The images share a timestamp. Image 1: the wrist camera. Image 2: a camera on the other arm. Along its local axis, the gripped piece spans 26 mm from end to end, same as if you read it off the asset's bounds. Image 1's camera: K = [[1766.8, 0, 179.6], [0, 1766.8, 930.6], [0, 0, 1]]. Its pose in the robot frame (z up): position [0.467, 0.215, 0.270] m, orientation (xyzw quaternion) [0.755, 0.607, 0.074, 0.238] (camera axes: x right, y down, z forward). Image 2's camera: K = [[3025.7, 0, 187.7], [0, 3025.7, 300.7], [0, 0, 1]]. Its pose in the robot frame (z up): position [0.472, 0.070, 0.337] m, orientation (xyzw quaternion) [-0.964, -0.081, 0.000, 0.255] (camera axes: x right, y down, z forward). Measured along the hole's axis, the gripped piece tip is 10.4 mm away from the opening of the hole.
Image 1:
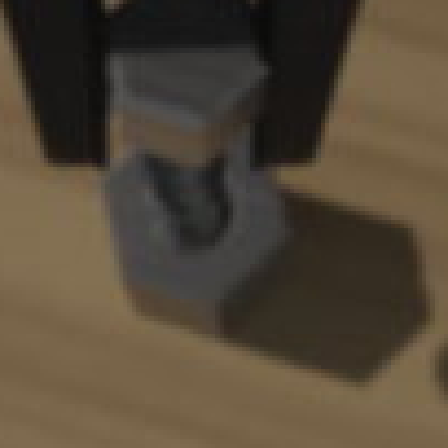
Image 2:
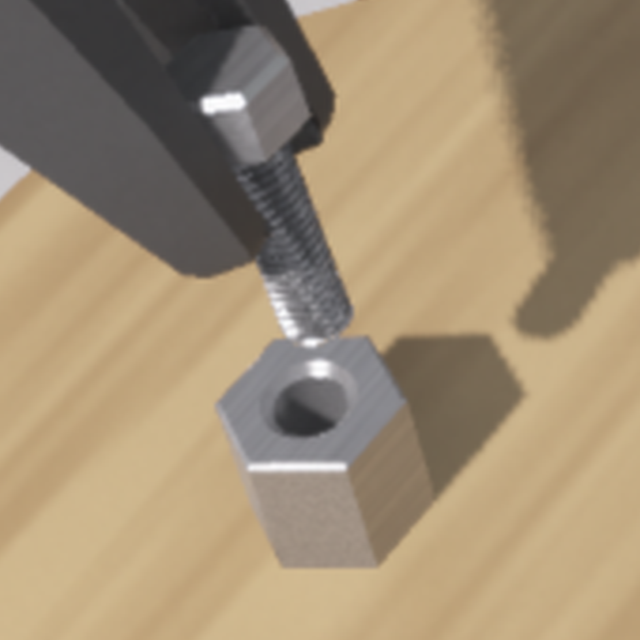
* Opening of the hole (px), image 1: [193, 206]
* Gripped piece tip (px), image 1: [183, 212]
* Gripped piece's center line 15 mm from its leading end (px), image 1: [183, 123]
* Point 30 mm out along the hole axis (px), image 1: [160, 75]
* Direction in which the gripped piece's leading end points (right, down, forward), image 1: [0.00, -0.01, 1.00]
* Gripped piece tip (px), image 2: [318, 321]
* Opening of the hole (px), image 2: [308, 399]
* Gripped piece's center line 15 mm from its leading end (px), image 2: [263, 179]
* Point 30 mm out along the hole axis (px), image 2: [225, 144]
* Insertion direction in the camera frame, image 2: [0.24, 0.66, 0.72]
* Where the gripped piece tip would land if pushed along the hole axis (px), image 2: [345, 405]
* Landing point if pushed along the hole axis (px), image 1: [192, 248]
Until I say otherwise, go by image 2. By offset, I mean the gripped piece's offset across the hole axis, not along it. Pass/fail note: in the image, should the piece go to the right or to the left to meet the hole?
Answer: To the left
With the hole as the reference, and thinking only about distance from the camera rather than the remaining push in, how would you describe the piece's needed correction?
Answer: Further from the camera
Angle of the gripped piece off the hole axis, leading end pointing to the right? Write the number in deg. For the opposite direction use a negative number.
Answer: 3.0
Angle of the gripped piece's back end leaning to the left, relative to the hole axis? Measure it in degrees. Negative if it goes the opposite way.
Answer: 3.0
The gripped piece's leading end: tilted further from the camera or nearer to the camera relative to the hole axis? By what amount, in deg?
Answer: 7.4 deg nearer
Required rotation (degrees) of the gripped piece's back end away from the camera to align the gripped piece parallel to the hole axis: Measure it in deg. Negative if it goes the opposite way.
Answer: -7.4
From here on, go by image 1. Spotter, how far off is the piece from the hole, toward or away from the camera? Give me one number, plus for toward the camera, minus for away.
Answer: +3.1 mm
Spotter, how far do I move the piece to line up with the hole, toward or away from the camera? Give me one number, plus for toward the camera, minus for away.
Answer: -3.1 mm
